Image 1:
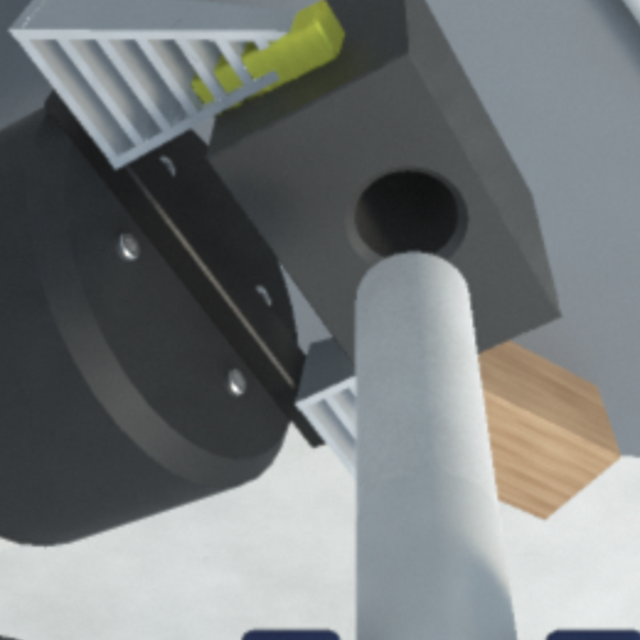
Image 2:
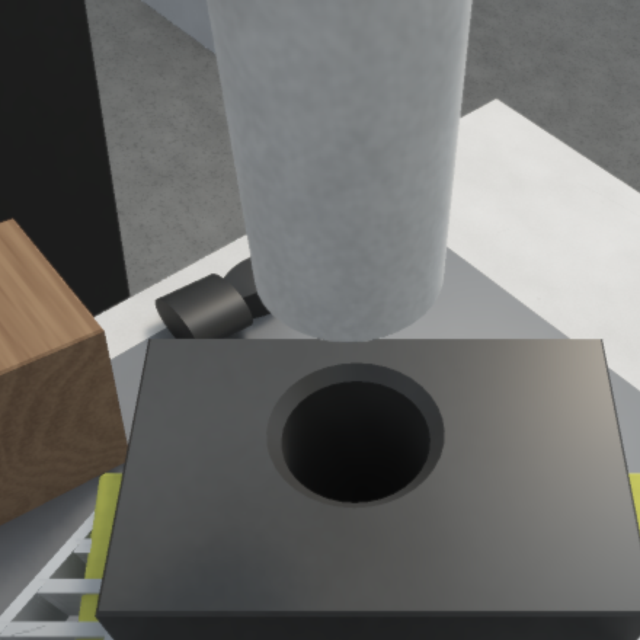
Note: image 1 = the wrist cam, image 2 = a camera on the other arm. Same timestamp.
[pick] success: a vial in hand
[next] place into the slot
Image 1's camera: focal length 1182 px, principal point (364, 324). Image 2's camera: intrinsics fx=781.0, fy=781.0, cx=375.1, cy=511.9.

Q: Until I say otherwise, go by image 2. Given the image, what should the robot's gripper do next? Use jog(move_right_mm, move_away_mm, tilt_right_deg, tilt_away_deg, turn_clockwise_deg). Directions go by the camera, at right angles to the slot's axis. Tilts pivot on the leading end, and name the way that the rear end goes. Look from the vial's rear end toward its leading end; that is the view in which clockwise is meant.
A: jog(0.0, -0.2, 0, 0, 0)
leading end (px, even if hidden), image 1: (412, 296)
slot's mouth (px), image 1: (406, 221)
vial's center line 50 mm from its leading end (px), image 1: (429, 543)
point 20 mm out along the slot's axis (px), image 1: (410, 288)
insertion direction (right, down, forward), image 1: [0.00, -0.57, 0.82]
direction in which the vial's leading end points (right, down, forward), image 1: [-0.01, -0.57, 0.82]
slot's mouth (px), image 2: (355, 431)
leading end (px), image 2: (349, 279)
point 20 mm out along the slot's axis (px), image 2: (350, 299)
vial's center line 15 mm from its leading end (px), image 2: (344, 118)
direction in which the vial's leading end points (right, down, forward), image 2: [0.00, 0.51, 0.86]
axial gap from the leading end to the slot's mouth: 22 mm
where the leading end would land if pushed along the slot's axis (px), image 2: (355, 430)
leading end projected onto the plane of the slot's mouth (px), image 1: (407, 221)
